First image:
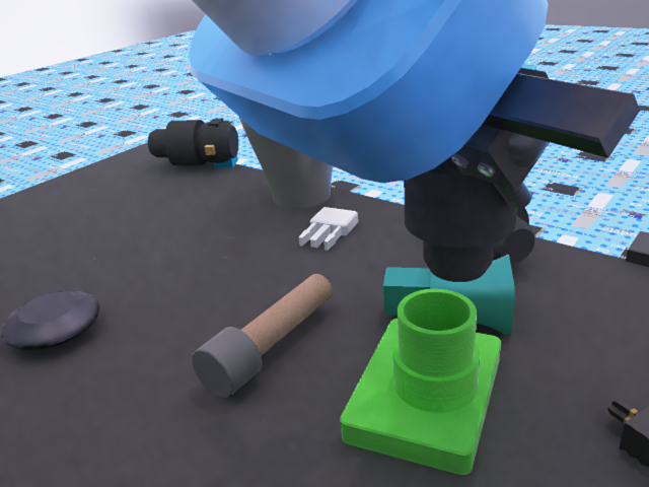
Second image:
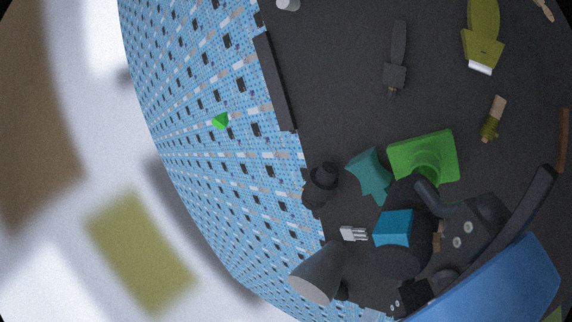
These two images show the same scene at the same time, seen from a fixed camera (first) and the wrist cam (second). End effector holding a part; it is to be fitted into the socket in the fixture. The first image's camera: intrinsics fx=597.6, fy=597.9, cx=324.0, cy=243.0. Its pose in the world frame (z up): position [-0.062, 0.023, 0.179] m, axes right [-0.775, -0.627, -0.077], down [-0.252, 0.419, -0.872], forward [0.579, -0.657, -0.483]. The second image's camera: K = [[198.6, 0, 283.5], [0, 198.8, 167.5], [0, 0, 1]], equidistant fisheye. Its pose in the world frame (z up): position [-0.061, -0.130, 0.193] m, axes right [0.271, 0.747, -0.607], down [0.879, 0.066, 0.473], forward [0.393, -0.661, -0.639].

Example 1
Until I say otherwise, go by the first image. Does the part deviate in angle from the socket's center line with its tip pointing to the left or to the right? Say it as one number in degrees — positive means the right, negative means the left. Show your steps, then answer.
Tip at (457, 267)
30 mm back along its center line: (460, 187)
If it were straight, that would be at (460, 187)
The difference has a component of 0.0 px to the right
At about 3.19 px/mm, that's 0.0 / 3.19 = 0.0 mm
Its rear end leans asin(0.0 / 30) = 0° that way
So: 0
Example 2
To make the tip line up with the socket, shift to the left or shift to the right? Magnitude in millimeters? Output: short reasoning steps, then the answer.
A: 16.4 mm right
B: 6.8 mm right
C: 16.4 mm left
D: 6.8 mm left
Tip at (457, 267), socket at (436, 310)
Gap along the axis ≈ 17.3 mm
Pushed straight in, it lands at (455, 308)
Its miss has a component of 19.2 px to the right
Scale that way ≈ 2.84 px/mm
Offset = 19.2 / 2.84 = 6.8 mm
So: D
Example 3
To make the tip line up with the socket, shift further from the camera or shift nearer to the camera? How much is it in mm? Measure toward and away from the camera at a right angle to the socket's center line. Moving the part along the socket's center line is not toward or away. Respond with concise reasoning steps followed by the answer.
The first image: tip at (457, 267), socket at (436, 310)
The second image: tip at (416, 184), socket at (423, 178)
Let g be the gap along the axis, d the offset away from the first image's camera, and s the offset to the right in the first image
s ≈ 6.8 mm
In the first image it looks 15.1 mm out along the axis: 0.81 g + 0.58 d - 0.01 s = 15.1
In the second image it looks -5.0 mm across the axis (right is positive): -0.87 d - 0.5 s = -5.0
Solving: g = 17.4 mm, d = 1.8 mm
So: nearer, 1.8 mm
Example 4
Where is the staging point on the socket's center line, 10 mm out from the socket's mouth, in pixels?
(437, 287)
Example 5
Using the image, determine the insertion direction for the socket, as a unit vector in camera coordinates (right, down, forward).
[0.08, 0.87, 0.48]
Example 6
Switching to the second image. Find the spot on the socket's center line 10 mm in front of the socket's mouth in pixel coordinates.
(423, 186)
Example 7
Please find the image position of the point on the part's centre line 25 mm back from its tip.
(412, 207)
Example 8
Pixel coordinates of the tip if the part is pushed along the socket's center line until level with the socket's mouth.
(418, 172)
